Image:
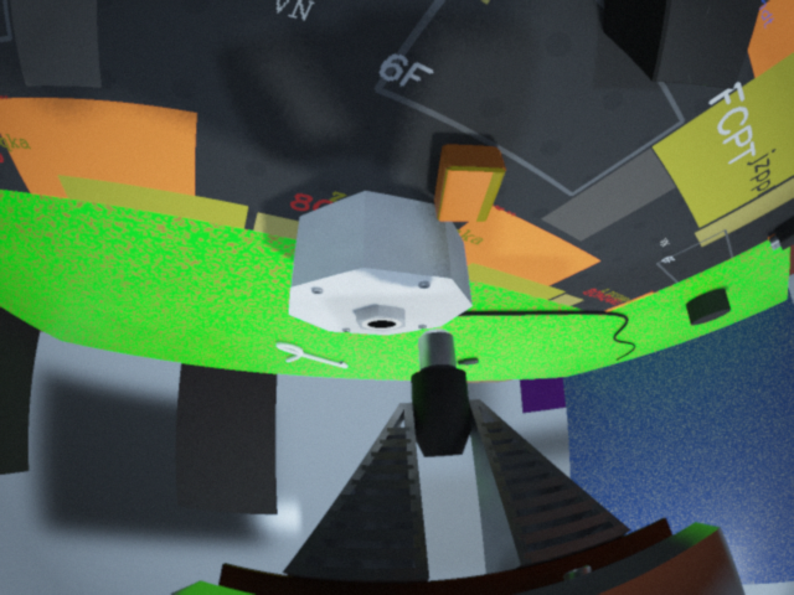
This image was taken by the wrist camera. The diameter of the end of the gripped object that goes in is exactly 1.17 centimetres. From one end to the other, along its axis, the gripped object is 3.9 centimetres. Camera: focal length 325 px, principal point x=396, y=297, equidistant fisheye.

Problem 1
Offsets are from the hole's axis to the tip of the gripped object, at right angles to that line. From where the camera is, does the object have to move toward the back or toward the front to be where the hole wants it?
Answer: back
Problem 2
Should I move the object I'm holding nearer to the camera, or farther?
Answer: I should move it farther.
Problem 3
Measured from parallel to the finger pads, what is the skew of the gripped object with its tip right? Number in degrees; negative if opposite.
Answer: 0.0
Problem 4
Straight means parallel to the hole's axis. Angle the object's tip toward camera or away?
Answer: toward
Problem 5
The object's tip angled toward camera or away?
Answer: away
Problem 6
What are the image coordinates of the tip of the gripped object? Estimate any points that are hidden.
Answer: x=435, y=333
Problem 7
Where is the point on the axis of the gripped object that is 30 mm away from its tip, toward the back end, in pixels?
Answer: x=441, y=426
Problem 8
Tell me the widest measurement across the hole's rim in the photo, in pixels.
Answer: 30 px
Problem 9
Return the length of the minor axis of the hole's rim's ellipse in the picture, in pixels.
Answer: 9 px
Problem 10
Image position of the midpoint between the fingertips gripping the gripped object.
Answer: x=439, y=405
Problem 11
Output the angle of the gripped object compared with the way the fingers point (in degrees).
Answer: 27.7 degrees
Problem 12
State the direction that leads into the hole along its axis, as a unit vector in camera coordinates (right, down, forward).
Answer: [-0.03, -0.93, 0.37]
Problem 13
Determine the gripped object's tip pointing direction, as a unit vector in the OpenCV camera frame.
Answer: [-0.02, -0.87, 0.49]
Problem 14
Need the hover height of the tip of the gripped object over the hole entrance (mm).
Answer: 11.8 mm
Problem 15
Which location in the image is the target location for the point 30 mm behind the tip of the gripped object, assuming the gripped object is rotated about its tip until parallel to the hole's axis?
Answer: x=440, y=427
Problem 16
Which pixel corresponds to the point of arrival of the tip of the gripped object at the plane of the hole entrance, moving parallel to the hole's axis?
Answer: x=433, y=300
